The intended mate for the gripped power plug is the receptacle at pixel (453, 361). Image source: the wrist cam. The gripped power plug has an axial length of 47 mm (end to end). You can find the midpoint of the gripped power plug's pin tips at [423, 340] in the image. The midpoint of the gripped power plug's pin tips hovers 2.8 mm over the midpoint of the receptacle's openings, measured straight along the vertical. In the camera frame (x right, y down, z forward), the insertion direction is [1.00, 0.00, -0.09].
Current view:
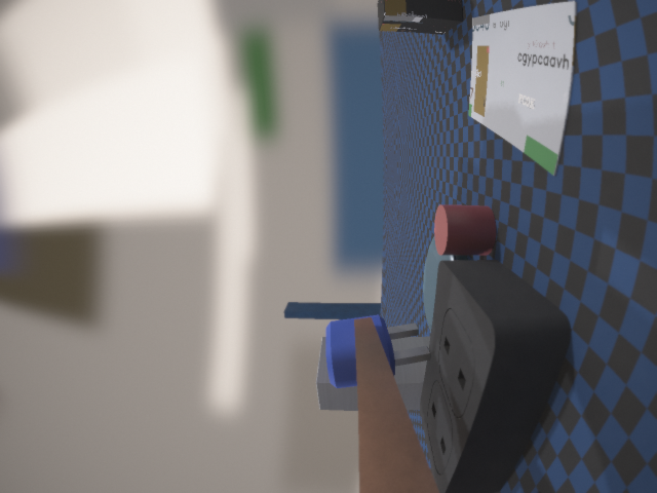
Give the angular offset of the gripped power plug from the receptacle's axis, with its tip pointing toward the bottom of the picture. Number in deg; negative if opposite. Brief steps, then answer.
Tip at [423, 340]
30 mm back along its center line: [363, 349]
If it were straight, that would be at [363, 340]
The difference has a component of 8.6 px toward the bottom of the picture
At about 2.0 px/mm, that's 8.6 / 2.0 = 4.3 mm
Its rear end leans asin(4.3 / 30) = 8° that way, so its tip points toward the top of the picture
=> -8

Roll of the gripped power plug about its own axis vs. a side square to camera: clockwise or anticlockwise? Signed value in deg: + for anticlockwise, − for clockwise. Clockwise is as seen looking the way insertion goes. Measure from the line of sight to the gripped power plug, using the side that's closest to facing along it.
-36

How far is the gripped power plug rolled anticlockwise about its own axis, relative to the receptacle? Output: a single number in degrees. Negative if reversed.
-2

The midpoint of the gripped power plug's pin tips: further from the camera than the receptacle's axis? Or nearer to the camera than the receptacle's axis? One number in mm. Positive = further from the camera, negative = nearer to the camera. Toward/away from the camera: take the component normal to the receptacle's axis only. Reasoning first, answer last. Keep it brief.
Tip at [423, 340], receptacle at [453, 361]
Gap along the axis ≈ 2.8 mm
Pushed straight in, it lands at [428, 339]
Its miss has a component of 24.5 px further from the camera
Scale that way ≈ 0.59 px/mm
Offset = 24.5 / 0.59 = 41.5 mm
=> +41.5

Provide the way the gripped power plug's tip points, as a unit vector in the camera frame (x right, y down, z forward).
[0.99, -0.13, -0.04]

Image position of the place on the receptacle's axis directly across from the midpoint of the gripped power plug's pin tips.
[446, 361]

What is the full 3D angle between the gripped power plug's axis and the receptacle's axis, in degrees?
8
